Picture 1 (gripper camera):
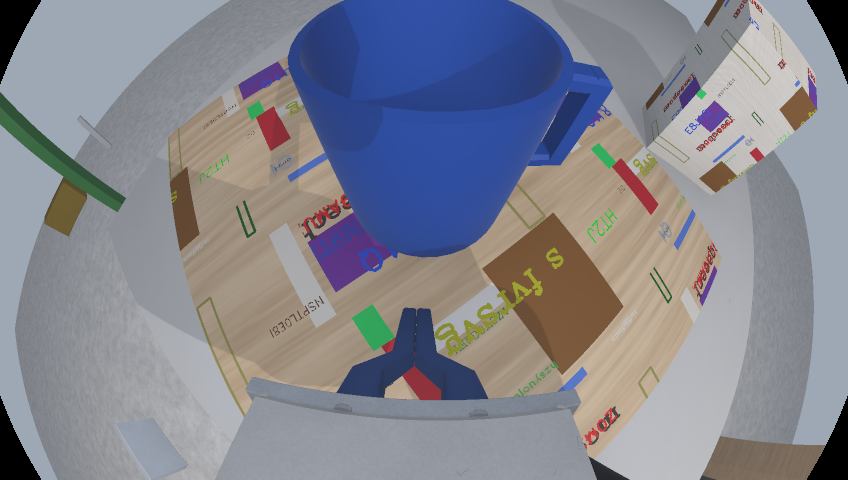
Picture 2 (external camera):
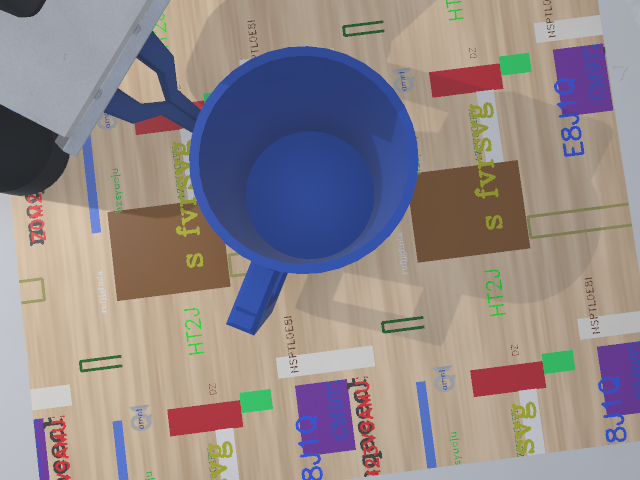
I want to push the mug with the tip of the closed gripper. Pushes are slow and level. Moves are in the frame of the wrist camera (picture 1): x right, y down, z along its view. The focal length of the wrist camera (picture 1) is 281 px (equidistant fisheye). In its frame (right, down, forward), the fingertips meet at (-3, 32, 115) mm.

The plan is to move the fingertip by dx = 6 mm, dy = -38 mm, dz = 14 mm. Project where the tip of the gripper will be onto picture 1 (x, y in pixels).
(430, 227)

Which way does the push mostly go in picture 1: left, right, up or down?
up

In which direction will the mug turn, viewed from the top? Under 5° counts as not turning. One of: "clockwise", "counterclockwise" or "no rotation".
no rotation
